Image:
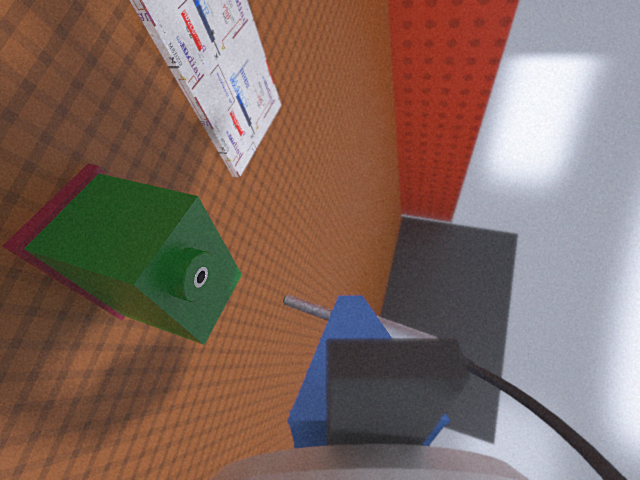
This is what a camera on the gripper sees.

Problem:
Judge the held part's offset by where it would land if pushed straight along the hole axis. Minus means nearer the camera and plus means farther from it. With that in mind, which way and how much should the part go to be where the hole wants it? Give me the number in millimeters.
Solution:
-11.6 mm

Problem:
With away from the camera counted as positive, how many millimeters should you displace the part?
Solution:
-11.6 mm
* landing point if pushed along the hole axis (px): (218, 279)
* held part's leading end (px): (284, 299)
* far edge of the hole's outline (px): (204, 278)
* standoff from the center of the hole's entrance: 27.3 mm
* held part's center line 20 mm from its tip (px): (337, 318)
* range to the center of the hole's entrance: 12.1 cm

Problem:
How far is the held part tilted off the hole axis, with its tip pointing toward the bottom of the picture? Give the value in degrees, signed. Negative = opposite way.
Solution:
-3

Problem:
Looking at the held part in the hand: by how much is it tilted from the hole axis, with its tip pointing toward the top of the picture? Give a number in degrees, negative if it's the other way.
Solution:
3
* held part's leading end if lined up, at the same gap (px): (272, 298)
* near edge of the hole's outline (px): (197, 276)

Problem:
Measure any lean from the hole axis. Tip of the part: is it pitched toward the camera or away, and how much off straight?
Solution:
Toward, 5°

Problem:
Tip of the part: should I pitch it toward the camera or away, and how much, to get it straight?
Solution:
Away, 5°
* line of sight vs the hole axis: 58°
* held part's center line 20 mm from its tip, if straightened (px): (338, 315)
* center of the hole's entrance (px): (201, 277)
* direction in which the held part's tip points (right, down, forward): [-0.94, -0.30, 0.18]
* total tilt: 6°
